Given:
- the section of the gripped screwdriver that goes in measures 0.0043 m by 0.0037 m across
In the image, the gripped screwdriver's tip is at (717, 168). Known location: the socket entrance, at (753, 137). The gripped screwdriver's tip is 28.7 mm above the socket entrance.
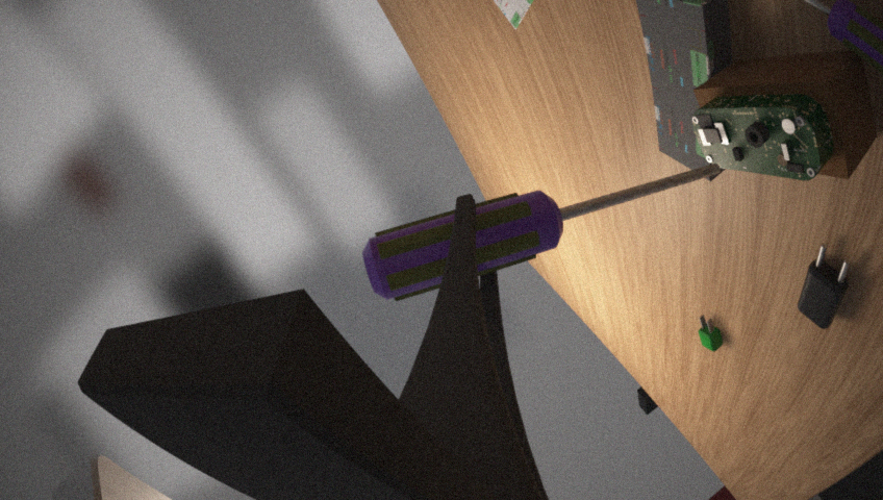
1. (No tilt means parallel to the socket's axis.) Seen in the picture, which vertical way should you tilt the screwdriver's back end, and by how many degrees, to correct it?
Down, 15°
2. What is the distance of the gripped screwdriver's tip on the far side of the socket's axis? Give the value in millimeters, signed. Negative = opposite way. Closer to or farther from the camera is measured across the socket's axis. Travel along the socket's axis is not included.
-0.2
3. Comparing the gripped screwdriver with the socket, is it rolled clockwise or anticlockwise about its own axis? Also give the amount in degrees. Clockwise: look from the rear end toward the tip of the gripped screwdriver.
Unclear from this view: somewhere between 52° clockwise and 15° clockwise. I'd look again from closer, or from another side.
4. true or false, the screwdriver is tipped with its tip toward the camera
false
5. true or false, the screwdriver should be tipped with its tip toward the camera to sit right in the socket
true
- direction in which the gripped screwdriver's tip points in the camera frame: [0.95, -0.28, 0.09]
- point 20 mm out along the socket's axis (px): (729, 158)
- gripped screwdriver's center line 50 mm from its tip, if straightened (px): (630, 237)
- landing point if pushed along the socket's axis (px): (753, 136)
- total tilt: 17°
